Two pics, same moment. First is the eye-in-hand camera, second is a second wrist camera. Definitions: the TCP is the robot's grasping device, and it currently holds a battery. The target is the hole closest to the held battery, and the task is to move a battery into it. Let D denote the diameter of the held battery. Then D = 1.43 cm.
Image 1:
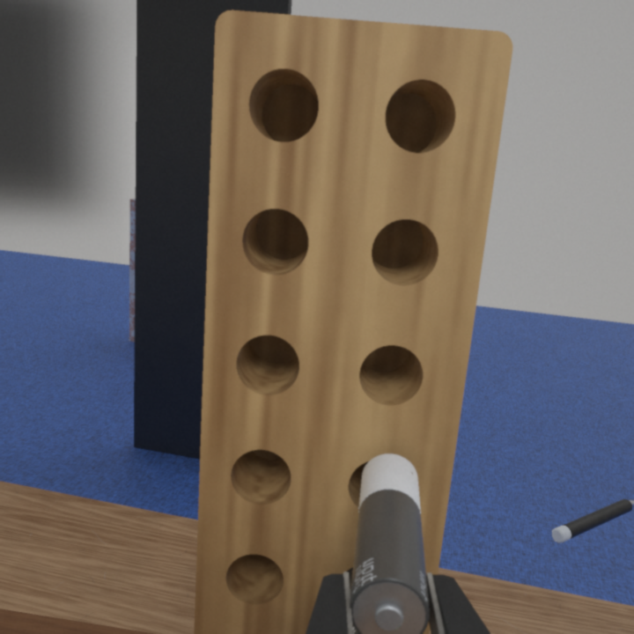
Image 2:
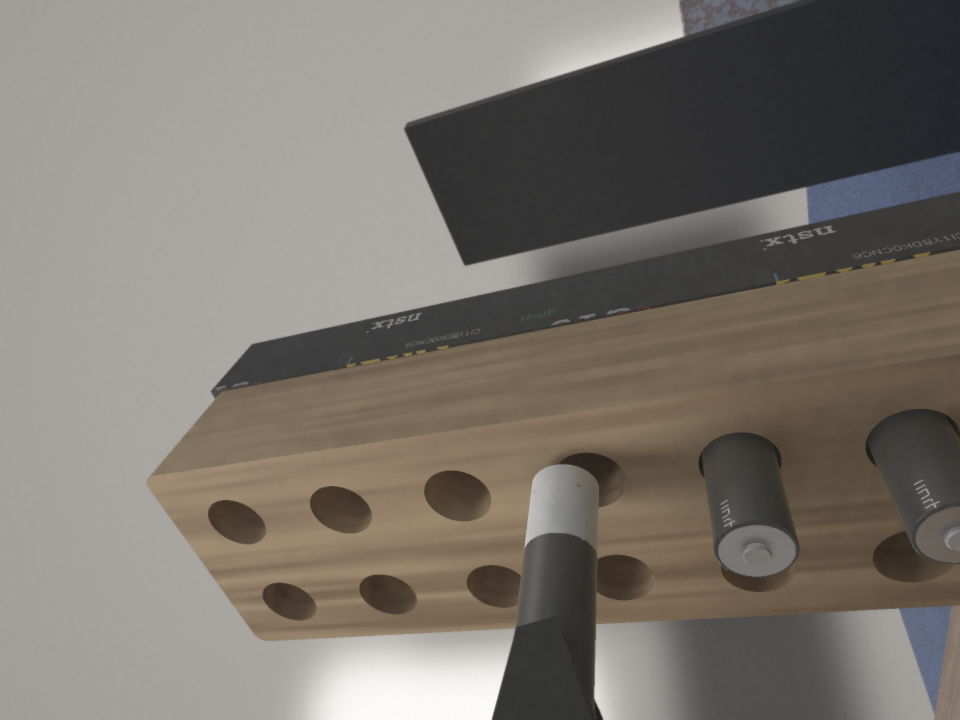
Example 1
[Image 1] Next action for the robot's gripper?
Tilt the battery's rear end 5° to the right, pivoting on its tip. Shift the battery 3 mm to the left and 4 mm further from the camera. Then push it straight in.
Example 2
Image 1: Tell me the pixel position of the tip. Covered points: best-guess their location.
[389, 478]
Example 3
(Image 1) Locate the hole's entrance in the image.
[378, 487]
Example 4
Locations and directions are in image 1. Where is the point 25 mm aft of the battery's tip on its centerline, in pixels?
[389, 534]
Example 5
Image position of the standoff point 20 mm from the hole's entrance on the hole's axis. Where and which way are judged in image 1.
[384, 530]
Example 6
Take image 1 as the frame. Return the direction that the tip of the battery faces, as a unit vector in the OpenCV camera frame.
[0.12, -0.23, 0.97]
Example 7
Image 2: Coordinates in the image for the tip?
[565, 486]
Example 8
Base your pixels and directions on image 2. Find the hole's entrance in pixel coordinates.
[589, 481]
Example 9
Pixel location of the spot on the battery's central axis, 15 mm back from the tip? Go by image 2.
[561, 542]
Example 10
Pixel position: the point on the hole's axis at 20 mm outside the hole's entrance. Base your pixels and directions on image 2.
[584, 550]
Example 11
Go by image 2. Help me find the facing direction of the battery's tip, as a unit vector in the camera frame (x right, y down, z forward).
[0.15, -0.61, 0.78]
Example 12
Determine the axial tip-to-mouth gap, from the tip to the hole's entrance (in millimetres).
3 mm
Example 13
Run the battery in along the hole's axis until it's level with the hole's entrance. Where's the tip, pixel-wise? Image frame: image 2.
[566, 476]
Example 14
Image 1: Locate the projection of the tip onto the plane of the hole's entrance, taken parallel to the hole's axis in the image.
[388, 472]
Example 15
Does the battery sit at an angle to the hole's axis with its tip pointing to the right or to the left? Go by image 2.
left
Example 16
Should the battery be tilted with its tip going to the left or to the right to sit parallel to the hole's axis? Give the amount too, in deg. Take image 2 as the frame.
right, 2°
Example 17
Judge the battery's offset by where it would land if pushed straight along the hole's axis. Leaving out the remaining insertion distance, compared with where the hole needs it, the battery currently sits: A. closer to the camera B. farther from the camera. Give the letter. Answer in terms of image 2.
A
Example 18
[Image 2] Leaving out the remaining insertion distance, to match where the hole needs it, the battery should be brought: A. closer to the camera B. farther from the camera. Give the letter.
B
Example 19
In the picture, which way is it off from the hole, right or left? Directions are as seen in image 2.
left
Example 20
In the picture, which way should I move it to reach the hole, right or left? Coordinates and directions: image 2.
right
